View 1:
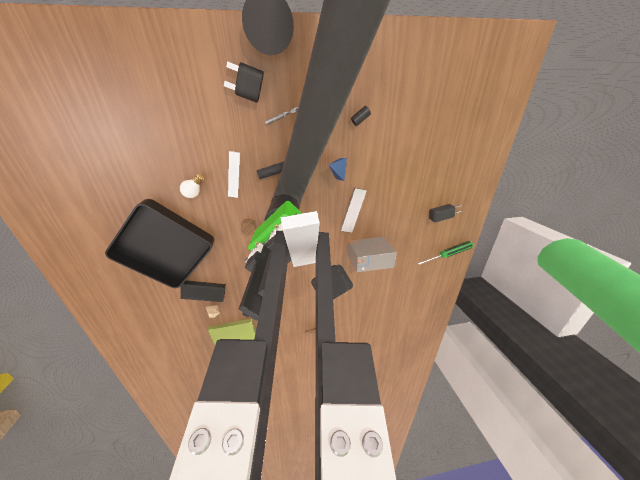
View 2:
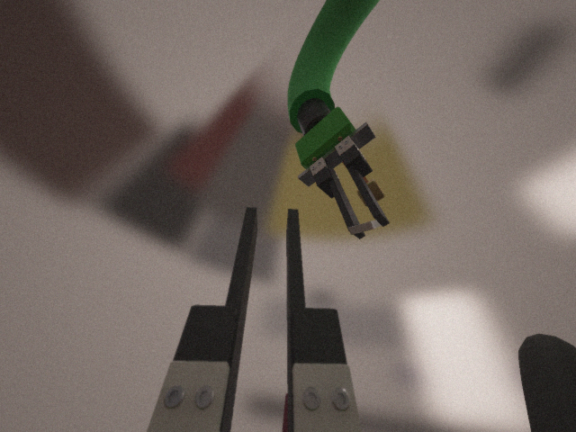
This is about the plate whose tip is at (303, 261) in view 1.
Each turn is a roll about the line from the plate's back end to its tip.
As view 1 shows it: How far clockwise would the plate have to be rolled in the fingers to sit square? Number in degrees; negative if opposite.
13.3
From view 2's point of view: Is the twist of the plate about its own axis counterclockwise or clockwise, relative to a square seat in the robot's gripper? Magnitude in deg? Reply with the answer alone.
13.3° clockwise
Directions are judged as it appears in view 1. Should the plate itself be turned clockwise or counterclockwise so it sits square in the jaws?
Clockwise
